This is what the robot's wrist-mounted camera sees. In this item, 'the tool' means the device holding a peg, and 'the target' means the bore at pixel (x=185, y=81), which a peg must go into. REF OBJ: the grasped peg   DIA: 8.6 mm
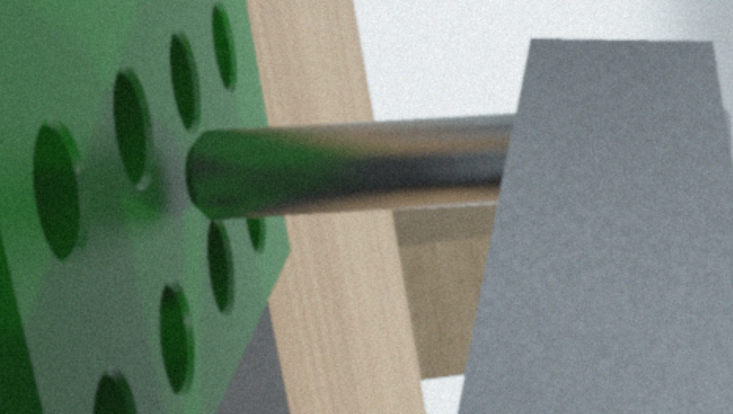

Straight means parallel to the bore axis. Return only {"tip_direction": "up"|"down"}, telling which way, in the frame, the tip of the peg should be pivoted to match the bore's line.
{"tip_direction": "down"}
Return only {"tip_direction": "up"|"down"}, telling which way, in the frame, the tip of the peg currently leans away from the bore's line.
{"tip_direction": "up"}
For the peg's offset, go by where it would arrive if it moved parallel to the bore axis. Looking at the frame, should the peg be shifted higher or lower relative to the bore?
Higher
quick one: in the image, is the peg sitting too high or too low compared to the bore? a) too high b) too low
b
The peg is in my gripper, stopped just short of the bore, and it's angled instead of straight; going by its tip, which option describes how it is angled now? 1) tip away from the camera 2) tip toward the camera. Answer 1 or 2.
1
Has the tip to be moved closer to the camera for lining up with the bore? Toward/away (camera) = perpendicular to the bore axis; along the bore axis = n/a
No
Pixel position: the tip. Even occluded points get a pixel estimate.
[197, 176]
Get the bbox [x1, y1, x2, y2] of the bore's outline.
[171, 33, 199, 129]
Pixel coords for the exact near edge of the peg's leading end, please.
[185, 178]
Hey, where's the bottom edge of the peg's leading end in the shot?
[199, 207]
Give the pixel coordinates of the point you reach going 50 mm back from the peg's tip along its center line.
[720, 145]
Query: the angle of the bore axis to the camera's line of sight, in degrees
75.9 degrees
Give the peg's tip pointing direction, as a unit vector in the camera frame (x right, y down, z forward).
[-1.00, 0.06, 0.04]
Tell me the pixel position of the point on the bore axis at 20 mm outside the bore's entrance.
[385, 58]
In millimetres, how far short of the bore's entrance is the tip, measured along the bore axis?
1.6 mm
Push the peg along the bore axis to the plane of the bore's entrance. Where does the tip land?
[179, 178]
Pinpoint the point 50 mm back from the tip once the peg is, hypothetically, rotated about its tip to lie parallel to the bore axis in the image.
[713, 114]
